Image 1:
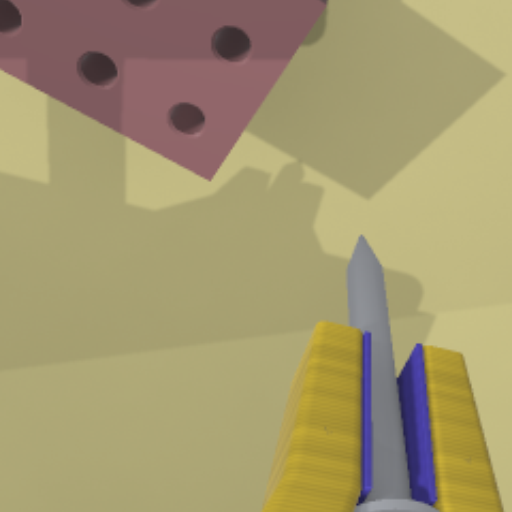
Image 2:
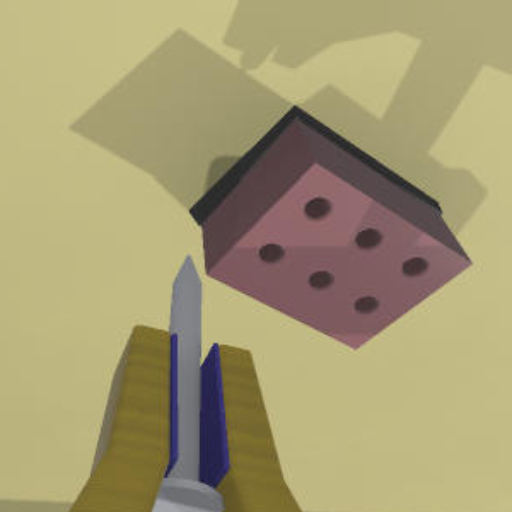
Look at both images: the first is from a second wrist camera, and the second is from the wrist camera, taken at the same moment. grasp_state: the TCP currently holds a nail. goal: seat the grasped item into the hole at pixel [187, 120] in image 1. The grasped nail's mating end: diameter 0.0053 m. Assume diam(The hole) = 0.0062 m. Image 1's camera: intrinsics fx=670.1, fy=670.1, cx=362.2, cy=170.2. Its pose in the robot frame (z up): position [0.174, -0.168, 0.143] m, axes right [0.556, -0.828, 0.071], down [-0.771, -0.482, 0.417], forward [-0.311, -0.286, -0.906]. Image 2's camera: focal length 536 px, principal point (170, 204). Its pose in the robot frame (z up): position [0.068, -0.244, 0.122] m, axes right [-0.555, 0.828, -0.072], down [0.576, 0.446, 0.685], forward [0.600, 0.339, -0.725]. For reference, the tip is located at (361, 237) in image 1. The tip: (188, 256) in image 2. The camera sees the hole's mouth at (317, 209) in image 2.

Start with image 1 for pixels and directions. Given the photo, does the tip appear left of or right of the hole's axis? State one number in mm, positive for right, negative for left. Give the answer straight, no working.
32.5
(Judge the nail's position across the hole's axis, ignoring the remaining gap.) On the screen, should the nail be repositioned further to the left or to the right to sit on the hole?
It should be repositioned further to the left.
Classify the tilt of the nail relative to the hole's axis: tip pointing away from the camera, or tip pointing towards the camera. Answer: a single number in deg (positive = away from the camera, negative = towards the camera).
0
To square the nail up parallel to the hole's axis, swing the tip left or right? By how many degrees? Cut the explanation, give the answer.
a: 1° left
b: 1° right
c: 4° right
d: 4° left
c
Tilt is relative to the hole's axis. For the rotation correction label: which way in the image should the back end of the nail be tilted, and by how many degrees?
Left, 4°
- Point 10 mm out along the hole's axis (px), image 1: (173, 147)
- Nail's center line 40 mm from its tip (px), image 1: (382, 475)
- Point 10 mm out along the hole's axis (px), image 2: (327, 236)
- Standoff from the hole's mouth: 24.6 mm
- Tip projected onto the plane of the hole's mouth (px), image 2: (185, 184)
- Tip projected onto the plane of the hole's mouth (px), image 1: (363, 156)
